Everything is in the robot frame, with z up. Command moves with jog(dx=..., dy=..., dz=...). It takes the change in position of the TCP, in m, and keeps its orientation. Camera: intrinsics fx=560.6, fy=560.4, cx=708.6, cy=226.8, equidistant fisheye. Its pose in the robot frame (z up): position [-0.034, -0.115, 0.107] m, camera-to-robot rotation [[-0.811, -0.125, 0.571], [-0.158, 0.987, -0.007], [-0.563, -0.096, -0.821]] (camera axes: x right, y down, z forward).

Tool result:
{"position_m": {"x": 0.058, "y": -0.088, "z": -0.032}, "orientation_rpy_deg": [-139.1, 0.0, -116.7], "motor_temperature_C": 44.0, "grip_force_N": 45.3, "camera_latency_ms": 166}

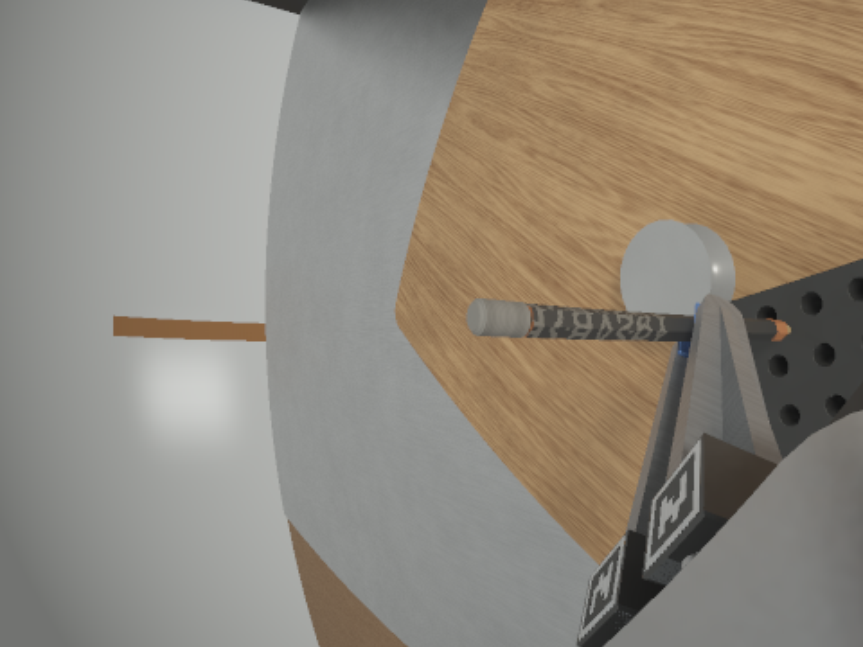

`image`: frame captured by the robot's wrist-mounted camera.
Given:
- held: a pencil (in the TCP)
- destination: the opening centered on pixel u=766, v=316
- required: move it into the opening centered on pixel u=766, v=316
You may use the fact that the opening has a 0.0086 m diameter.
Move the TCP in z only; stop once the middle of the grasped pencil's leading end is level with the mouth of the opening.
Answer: jog(dx=0.000, dy=0.000, dz=0.000)

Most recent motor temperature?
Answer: 44.0 C
